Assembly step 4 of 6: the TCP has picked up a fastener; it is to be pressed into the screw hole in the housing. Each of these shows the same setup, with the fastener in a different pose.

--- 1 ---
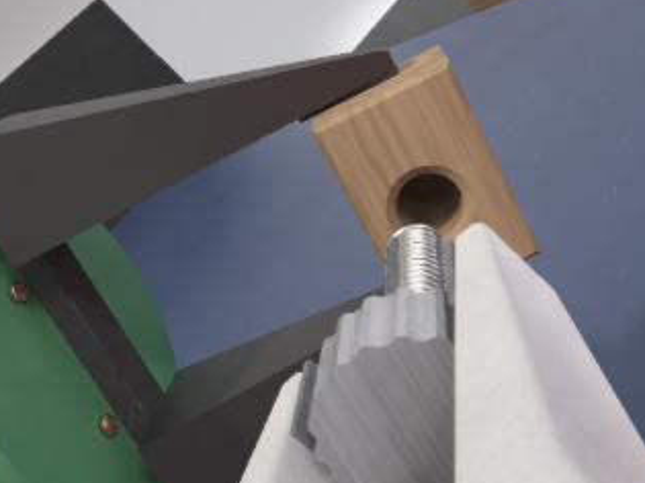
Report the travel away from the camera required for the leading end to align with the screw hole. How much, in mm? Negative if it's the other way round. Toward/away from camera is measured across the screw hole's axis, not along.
-6
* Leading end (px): (417, 251)
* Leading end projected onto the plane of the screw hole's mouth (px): (416, 243)

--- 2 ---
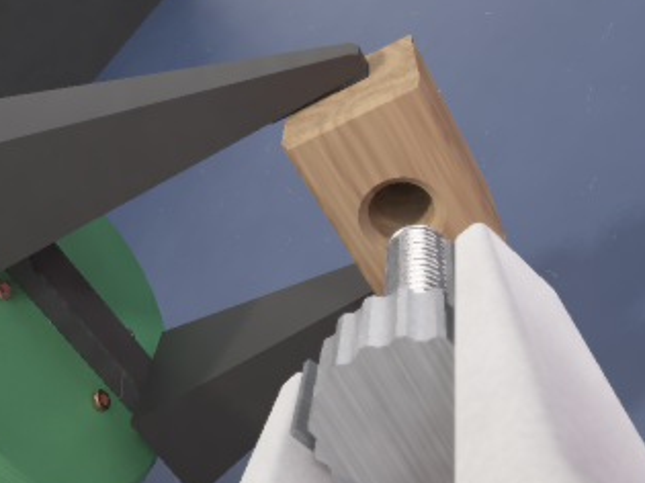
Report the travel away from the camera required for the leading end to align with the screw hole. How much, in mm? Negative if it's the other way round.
-3
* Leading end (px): (417, 251)
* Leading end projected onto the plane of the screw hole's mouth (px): (414, 228)

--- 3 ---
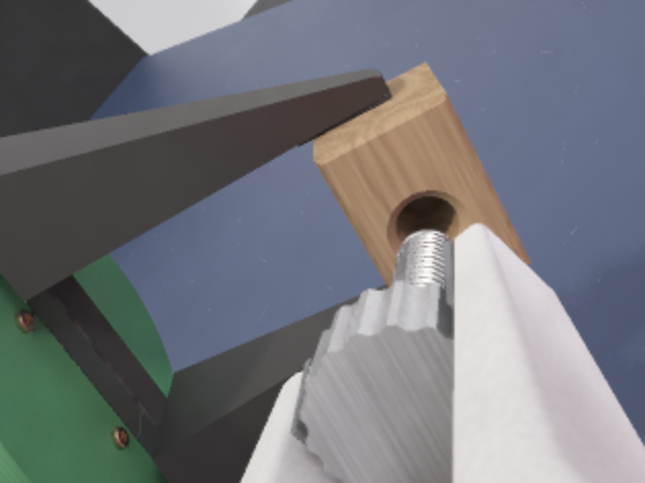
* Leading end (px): (428, 257)
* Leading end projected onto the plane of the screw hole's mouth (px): (420, 231)

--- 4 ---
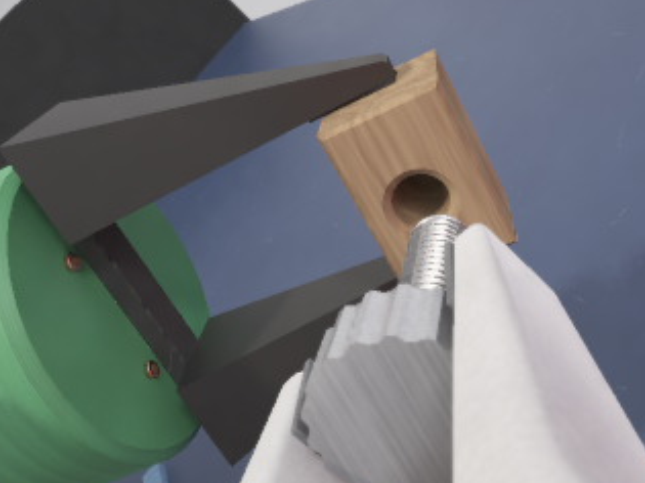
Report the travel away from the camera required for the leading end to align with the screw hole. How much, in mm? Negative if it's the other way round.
+5
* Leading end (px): (441, 241)
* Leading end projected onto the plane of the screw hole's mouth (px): (437, 183)

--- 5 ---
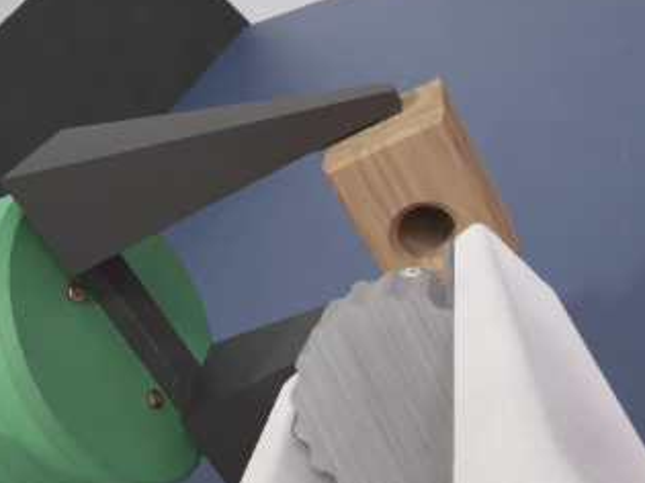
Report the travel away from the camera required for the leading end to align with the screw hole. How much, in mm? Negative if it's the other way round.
0
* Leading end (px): (416, 295)
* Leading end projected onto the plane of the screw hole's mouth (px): (416, 237)

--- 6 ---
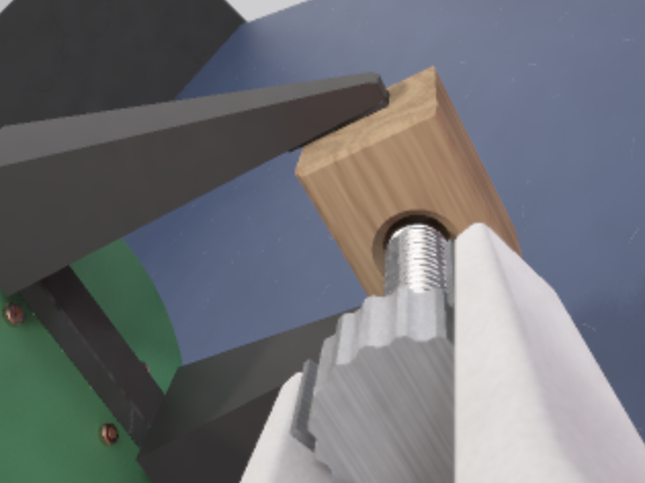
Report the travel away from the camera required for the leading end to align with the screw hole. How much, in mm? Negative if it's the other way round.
0
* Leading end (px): (417, 251)
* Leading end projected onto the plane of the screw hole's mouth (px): (417, 250)

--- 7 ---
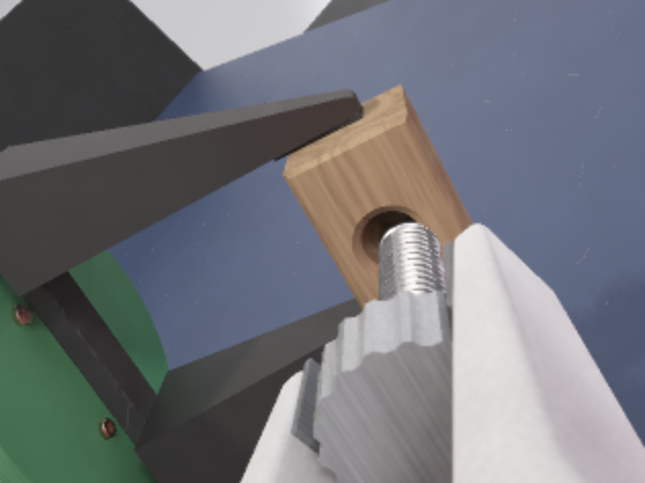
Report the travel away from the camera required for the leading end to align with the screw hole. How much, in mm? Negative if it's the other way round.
+7
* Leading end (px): (409, 249)
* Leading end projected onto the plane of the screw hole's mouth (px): (404, 210)

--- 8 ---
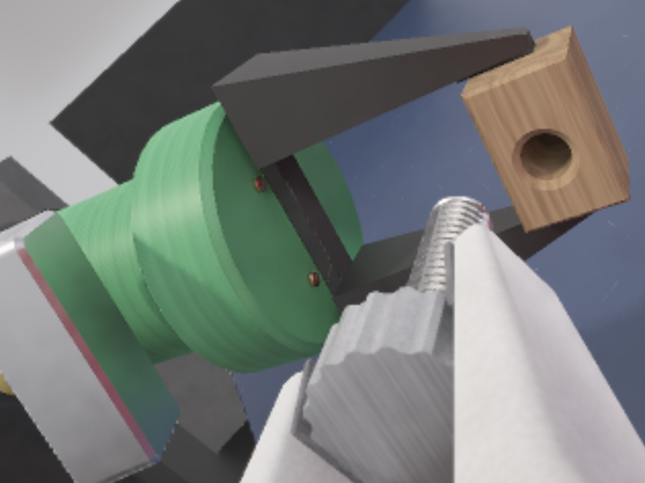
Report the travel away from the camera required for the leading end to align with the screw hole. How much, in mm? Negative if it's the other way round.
+10
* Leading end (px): (460, 221)
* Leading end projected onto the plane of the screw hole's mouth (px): (501, 109)
